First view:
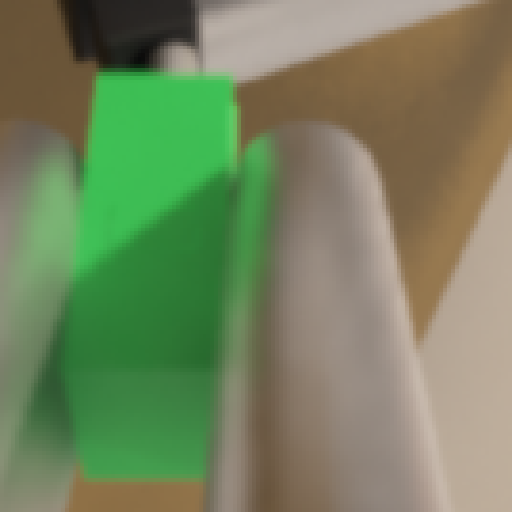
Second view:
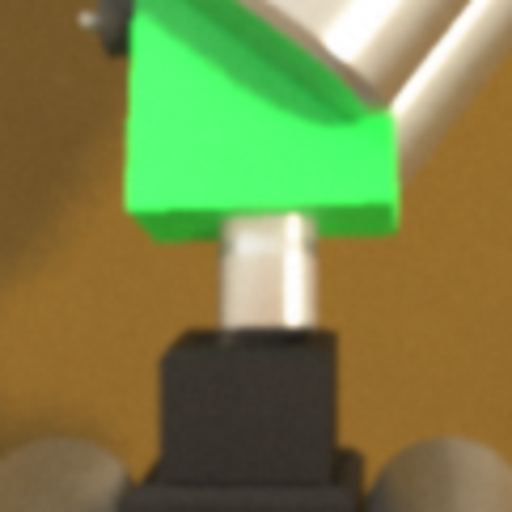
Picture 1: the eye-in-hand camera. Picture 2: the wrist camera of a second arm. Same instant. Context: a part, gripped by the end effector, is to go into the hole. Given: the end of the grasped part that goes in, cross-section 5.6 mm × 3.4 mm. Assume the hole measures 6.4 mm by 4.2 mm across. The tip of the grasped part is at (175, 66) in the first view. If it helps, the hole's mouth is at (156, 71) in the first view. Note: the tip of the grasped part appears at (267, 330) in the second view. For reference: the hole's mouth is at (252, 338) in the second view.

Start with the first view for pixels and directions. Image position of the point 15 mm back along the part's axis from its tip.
(162, 253)
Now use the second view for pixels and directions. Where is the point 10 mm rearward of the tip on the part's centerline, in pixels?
(268, 156)
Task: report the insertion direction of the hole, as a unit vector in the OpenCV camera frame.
[0.00, 1.00, -0.06]
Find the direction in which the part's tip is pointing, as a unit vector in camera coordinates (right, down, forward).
[0.03, 0.93, -0.38]
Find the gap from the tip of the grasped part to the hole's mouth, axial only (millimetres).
1
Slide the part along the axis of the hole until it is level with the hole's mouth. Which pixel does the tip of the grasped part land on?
(267, 343)
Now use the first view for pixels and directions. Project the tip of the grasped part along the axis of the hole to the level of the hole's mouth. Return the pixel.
(172, 59)
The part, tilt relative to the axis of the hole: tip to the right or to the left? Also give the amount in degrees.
19 degrees right
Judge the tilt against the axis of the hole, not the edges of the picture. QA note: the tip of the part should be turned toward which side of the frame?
Left
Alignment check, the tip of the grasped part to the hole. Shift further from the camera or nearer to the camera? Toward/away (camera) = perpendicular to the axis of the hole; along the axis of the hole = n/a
Further
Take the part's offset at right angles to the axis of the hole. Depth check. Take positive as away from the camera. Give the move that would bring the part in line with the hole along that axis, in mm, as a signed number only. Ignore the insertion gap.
+1
